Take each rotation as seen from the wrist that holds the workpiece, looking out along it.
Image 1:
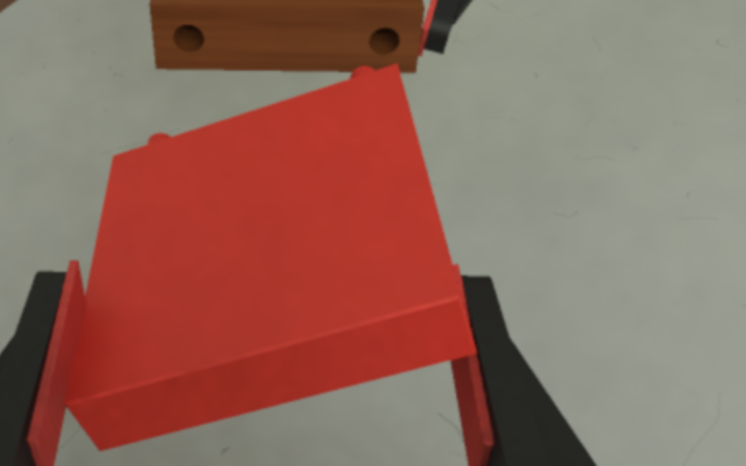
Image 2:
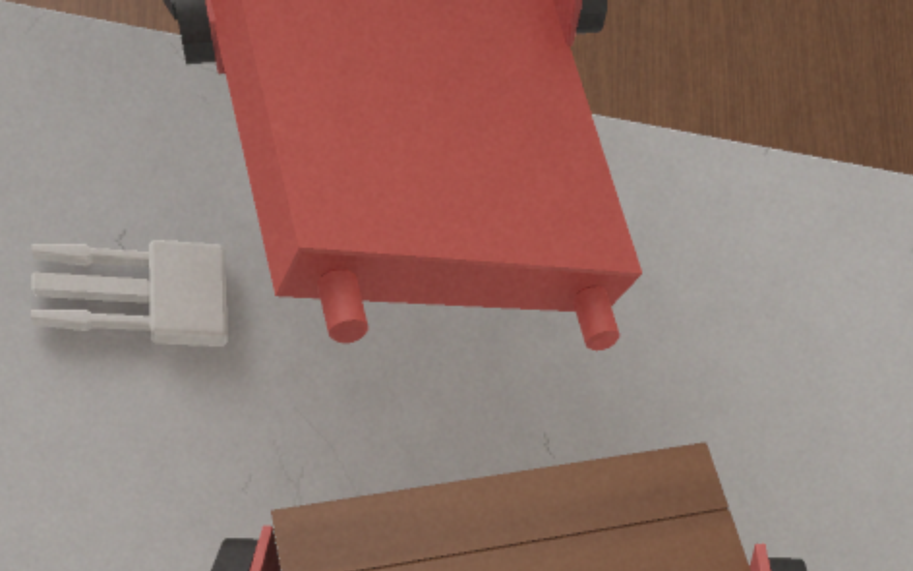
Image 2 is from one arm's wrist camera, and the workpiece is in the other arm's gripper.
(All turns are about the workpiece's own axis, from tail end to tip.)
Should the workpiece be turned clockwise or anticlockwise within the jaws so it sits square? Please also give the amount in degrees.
19.8 deg clockwise
